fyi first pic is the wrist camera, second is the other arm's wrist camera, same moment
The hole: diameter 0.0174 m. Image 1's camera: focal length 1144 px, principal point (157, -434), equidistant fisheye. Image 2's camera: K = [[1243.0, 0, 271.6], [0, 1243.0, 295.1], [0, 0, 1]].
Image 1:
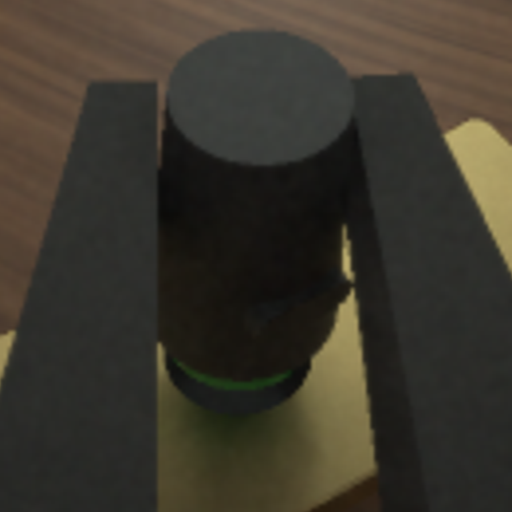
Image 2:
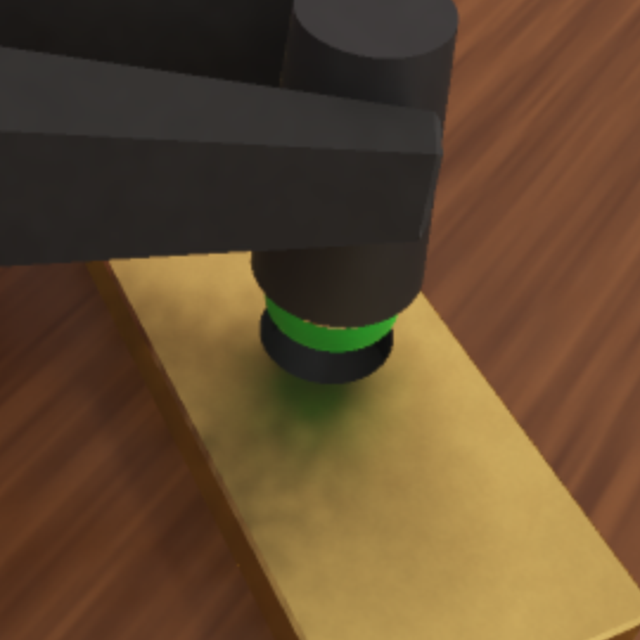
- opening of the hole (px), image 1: (238, 353)
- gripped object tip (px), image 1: (238, 331)
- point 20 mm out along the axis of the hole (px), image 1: (247, 265)
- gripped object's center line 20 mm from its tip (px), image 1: (247, 238)
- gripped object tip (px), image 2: (331, 303)
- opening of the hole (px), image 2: (326, 331)
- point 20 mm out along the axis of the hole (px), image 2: (344, 217)
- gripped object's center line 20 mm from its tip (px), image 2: (349, 183)
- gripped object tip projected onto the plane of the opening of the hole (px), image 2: (327, 330)
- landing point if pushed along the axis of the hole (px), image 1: (236, 352)
